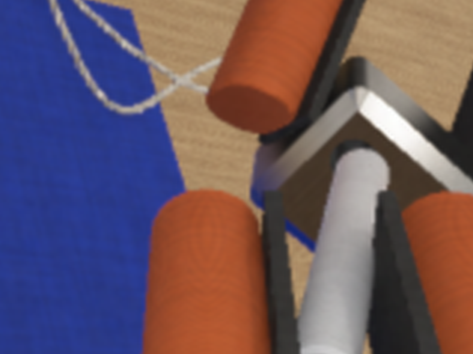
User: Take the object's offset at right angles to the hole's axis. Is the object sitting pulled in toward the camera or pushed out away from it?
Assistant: Pulled in toward the camera, 7.1 mm.
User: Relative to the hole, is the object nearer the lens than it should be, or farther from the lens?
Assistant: Nearer
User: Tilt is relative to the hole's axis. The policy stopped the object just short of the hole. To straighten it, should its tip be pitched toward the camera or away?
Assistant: Its tip should be pitched toward the camera.
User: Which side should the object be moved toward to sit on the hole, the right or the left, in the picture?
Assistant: left
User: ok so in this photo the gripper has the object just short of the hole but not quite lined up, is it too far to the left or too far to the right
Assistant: too far to the right
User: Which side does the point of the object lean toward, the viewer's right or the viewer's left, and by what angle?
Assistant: The viewer's right, 5.2°
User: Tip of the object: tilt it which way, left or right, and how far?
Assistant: 5.2° to the left
